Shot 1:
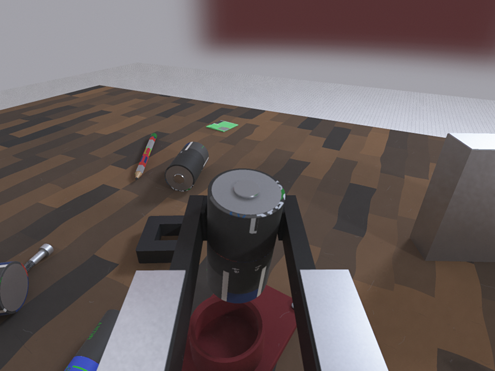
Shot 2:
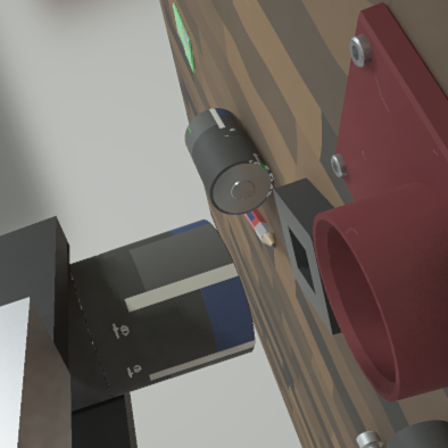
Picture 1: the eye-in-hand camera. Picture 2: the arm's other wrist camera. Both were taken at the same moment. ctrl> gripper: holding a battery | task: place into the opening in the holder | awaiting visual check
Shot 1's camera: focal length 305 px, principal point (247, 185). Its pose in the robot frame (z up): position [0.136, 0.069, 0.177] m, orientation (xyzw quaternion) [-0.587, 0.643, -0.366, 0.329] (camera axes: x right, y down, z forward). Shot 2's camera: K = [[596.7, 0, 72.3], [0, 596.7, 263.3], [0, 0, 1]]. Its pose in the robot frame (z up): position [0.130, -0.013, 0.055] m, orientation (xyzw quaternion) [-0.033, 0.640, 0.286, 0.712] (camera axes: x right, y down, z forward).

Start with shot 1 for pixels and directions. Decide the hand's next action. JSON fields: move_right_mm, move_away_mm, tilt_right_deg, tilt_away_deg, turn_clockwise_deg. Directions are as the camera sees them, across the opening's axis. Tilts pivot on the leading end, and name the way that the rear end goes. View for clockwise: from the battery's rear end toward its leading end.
{"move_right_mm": -6.2, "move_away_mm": -13.1, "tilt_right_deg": -4, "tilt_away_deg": 8, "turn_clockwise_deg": 0}
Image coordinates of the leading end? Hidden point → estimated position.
(236, 276)
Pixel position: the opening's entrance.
(226, 324)
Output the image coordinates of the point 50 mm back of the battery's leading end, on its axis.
(244, 209)
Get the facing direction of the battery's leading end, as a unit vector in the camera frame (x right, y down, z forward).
[-0.09, 0.78, 0.62]
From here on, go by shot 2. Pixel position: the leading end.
(226, 284)
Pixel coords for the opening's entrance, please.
(351, 305)
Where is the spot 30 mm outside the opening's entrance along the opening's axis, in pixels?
(215, 346)
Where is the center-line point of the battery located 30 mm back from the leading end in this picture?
(105, 324)
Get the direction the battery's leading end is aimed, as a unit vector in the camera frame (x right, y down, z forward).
[0.95, -0.32, -0.03]
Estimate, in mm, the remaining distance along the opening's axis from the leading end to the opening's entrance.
23 mm
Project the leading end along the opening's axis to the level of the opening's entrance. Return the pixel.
(324, 253)
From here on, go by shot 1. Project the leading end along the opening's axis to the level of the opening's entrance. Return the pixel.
(237, 303)
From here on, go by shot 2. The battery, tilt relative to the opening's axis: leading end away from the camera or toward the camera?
away
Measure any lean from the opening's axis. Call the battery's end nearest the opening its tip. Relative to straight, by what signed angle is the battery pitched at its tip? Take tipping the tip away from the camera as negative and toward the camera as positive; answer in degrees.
-9°
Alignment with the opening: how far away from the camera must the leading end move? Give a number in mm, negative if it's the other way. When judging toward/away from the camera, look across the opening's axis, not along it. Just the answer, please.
-7
